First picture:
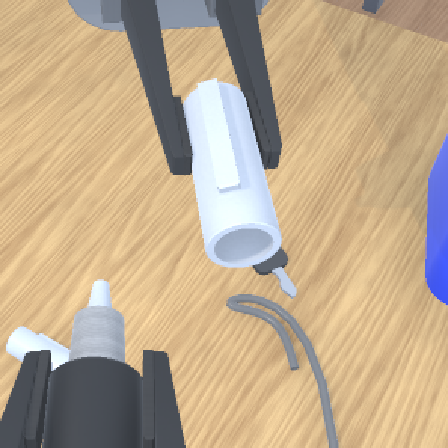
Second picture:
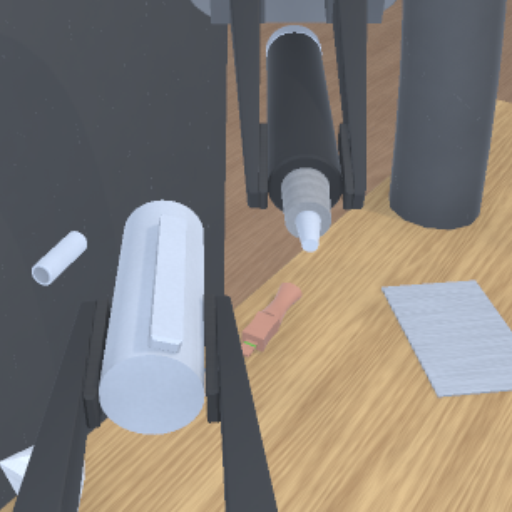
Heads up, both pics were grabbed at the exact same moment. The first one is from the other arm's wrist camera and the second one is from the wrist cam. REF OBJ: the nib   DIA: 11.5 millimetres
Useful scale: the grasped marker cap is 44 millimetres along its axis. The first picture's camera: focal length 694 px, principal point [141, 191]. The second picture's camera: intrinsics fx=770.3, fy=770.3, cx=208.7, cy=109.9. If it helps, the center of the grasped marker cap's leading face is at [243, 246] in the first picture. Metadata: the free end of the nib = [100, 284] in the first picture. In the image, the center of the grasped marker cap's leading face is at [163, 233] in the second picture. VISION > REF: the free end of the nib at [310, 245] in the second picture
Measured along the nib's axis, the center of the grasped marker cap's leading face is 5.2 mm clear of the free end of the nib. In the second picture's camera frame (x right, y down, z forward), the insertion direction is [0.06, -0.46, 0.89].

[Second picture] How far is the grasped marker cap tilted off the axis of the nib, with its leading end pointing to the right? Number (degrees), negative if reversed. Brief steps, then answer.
Leading end at [163, 233]
30 mm back along its center line: [156, 332]
If it were straight, that would be at [143, 338]
The difference has a component of 12.6 px to the right
At about 5.81 px/mm, that's 12.6 / 5.81 = 2.2 mm
Its rear end leans asin(2.2 / 30) = 4° that way, so its leading end points to the left
So: -4
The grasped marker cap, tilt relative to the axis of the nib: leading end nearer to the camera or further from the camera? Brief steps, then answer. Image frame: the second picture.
If it were straight, the grasped marker cap would be seen about 37° from end-on
It's seen about 34° from end-on
Its rear end leans 37 - 34 = 3° nearer to the camera, so its leading end points further from the camera
So: further
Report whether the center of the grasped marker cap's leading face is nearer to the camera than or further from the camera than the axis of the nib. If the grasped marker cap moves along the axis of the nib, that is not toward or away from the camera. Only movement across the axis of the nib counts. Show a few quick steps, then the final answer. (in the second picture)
The second picture: leading end at [163, 233], nib at [310, 245]
The first picture: leading end at [243, 246], nib at [100, 284]
Let g be the gap along the axis, d the offset away from the second picture's camera, and s the offset to the right in the second picture
s ≈ -30.8 mm
In the second picture it looks -4.4 mm out along the axis: 0.61 g + 0.79 d + 0.12 s = -4.4
In the first picture it looks 9.2 mm out along the axis: 0.81 g - 0.58 d - 0.07 s = 9.2
Solving: g = 5.2 mm, d = -4.9 mm
So: nearer
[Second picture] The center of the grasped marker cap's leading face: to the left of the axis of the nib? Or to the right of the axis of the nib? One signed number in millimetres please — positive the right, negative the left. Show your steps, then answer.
Leading end at [163, 233], nib at [310, 245]
Gap along the axis ≈ 5.2 mm
Pushed straight on, it lands at [166, 218]
Its miss has a component of 144.6 px to the left
Scale that way ≈ 4.7 px/mm
Offset = 144.6 / 4.7 = 30.8 mm
So: -30.8
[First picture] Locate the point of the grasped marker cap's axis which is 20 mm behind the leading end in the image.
[229, 177]
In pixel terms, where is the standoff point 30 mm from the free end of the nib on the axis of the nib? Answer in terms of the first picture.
[105, 183]
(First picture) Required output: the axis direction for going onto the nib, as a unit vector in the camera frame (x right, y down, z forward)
[0.00, 0.73, -0.69]
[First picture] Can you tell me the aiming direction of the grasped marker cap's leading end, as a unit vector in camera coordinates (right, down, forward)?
[0.07, 0.75, -0.66]
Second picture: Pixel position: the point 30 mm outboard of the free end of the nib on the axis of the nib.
[319, 348]
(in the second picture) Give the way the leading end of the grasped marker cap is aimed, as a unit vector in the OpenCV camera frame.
[-0.01, -0.42, 0.91]
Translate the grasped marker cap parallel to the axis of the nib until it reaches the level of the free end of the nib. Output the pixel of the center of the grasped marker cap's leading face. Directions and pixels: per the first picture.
[246, 266]
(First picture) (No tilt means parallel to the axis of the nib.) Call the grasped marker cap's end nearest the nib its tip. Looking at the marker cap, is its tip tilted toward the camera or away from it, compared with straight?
away
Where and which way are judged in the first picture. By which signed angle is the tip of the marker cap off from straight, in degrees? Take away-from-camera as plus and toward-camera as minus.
+3°
